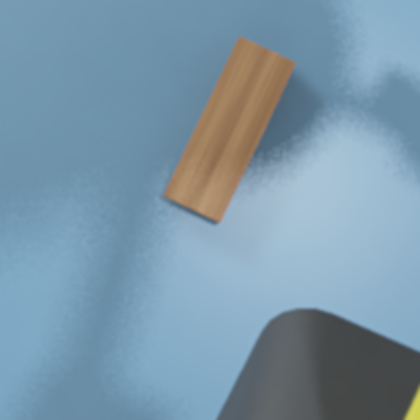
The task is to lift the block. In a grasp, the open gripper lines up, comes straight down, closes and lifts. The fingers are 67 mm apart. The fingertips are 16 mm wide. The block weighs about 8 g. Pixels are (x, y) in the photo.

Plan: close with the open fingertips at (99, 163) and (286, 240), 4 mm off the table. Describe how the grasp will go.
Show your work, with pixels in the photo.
Way in: clear.
The fingers overlap it by 7 mm from their tips.
Width at the pads: 20 mm
Once gripped, the pads press on it head-on.
Weight: about 8 g
Center of mass: (229, 130), 25 mm horizontally from the middle of where it's gripped
The pads can hold that.
Answer: It's held firmly, and lifts cleanly.
